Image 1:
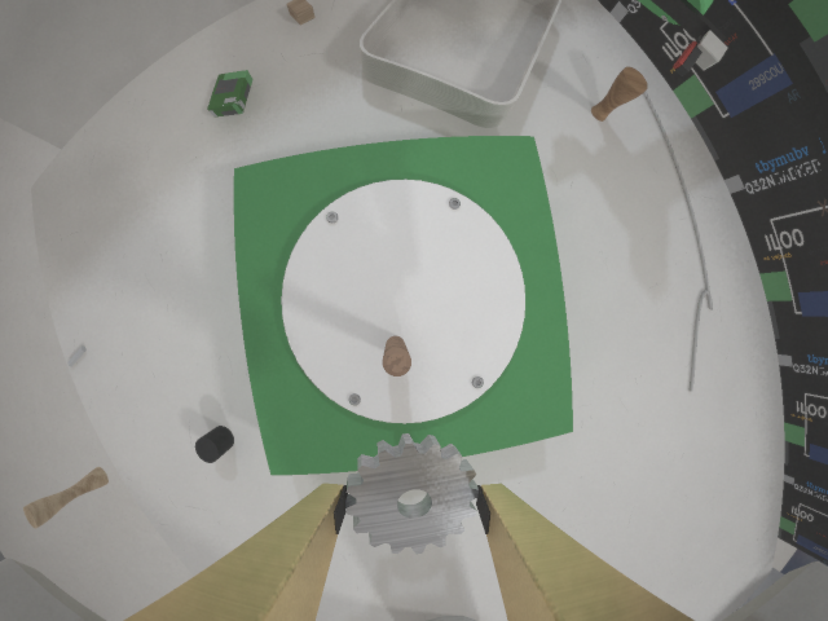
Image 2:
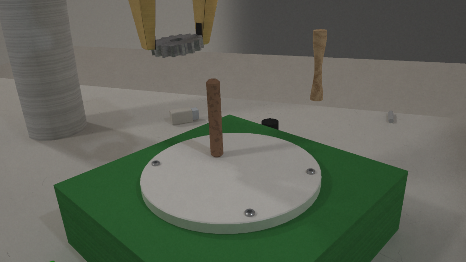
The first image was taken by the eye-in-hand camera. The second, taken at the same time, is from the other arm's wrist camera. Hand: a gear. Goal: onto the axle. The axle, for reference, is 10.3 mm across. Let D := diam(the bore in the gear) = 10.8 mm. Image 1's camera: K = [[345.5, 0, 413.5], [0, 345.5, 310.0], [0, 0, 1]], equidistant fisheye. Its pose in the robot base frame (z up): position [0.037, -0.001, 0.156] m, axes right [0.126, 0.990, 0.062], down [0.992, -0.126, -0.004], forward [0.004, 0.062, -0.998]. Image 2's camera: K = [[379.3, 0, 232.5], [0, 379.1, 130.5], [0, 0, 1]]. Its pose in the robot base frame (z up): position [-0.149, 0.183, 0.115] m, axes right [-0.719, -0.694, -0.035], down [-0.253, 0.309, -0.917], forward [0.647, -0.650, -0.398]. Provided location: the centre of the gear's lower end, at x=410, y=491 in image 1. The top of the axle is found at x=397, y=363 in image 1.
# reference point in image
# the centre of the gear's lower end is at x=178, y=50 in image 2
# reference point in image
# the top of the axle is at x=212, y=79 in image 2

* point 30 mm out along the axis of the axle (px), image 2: x=210, y=38
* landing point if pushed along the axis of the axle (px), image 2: x=180, y=71

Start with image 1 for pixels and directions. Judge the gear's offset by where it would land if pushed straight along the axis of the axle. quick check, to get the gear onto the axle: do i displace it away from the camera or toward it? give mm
toward the camera, 40.6 mm
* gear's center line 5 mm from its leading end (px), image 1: x=413, y=499
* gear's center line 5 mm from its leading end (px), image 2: x=177, y=43
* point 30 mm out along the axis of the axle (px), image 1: x=398, y=380
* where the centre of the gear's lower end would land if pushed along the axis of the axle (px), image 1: x=408, y=469

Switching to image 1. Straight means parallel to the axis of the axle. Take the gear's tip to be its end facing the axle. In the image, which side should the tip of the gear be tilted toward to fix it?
Right

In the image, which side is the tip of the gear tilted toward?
Left
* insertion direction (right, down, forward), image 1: [-0.06, 0.00, 1.00]

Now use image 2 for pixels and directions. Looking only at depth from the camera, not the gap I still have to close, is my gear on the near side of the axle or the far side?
It's on the far side.

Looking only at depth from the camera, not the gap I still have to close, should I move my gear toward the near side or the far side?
Toward the near side.
